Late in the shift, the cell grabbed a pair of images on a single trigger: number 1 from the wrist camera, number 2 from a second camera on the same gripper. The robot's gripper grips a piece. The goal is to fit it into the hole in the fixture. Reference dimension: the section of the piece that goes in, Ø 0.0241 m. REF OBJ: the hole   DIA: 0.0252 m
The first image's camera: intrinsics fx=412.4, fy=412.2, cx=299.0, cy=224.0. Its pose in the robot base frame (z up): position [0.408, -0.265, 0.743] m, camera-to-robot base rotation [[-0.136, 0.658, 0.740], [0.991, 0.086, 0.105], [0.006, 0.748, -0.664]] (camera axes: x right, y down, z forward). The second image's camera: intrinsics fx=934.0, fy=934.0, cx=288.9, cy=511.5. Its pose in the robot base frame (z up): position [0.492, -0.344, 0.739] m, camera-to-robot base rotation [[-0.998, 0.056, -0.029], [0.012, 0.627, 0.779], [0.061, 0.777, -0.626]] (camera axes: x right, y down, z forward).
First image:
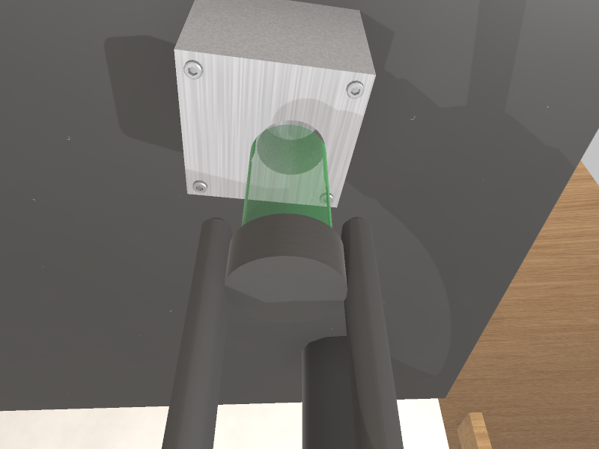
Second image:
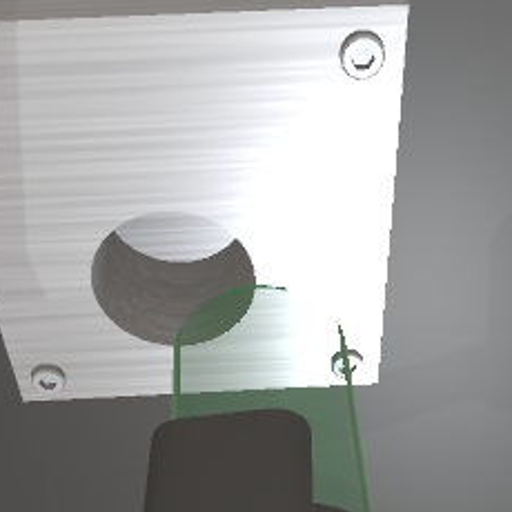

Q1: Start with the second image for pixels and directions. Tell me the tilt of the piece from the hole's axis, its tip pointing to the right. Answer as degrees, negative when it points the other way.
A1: 0.0
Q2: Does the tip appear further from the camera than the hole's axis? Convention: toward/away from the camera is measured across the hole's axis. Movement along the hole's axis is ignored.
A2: No
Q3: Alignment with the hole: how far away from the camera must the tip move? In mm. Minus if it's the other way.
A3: 3
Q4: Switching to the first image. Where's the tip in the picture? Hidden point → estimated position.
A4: x=288, y=154
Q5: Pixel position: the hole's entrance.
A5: x=290, y=149
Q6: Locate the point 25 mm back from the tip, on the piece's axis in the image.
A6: x=287, y=211
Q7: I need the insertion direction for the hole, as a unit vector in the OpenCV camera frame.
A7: [-0.01, -0.75, 0.66]
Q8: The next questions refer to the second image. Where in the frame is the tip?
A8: x=260, y=351
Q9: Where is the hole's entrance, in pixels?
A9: x=174, y=283
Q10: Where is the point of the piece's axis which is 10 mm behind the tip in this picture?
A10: x=263, y=401
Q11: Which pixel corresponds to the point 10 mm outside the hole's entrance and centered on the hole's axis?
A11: x=173, y=325
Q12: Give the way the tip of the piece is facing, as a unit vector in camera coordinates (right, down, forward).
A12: [-0.06, -0.78, 0.63]
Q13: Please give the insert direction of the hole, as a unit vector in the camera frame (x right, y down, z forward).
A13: [-0.06, -0.78, 0.63]
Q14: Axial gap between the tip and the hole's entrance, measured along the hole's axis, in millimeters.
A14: 19 mm
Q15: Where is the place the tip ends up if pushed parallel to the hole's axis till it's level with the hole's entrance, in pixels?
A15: x=255, y=267
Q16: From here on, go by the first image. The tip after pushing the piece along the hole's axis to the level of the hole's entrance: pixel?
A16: x=289, y=119
